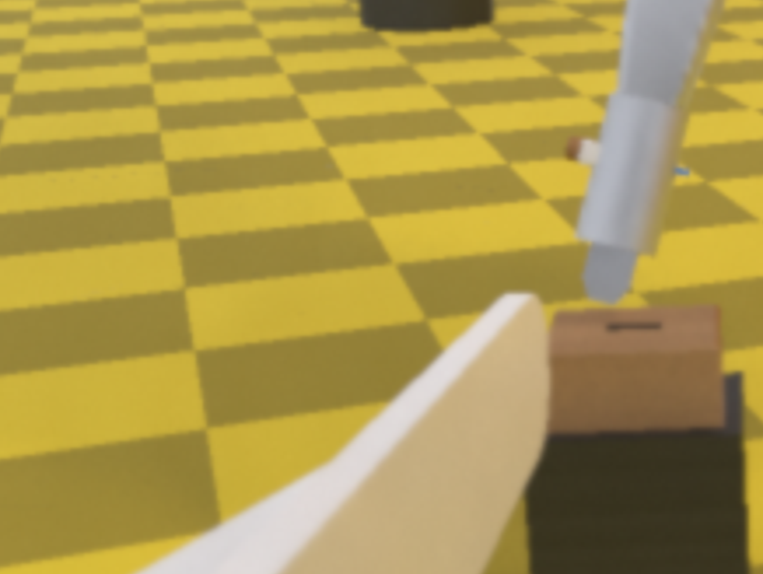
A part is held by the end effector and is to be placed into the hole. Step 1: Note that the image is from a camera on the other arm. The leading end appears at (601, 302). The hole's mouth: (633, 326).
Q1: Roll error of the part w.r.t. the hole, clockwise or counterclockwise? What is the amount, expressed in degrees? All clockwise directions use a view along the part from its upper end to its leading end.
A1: Hard to tell from this view: probably between 30.0° clockwise and 4.0° counterclockwise. I'd look again from closer, or from another side.
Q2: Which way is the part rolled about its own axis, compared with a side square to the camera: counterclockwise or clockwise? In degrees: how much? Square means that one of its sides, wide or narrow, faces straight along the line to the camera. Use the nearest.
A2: Hard to tell from this view: somewhere between 33.0° clockwise and 1.0° counterclockwise. I'd look again from closer, or from another side.
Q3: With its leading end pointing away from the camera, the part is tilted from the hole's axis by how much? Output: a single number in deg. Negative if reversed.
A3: -17.1
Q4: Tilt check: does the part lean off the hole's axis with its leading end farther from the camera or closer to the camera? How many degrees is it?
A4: 17.1° closer
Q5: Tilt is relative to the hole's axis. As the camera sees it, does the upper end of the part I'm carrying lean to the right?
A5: Yes
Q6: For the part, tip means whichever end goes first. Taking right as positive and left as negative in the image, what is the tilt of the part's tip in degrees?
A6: -16.6°
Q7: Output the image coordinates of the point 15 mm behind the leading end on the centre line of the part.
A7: (639, 148)
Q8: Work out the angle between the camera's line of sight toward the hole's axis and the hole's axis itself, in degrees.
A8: 71.5
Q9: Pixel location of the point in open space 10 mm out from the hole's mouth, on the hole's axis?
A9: (628, 224)
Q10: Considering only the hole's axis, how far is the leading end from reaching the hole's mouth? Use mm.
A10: 2.5 mm
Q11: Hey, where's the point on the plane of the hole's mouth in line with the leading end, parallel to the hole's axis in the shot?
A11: (603, 326)
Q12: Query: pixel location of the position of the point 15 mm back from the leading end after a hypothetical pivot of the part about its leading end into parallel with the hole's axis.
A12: (593, 146)
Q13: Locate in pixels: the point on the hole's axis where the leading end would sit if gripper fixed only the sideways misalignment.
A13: (632, 301)
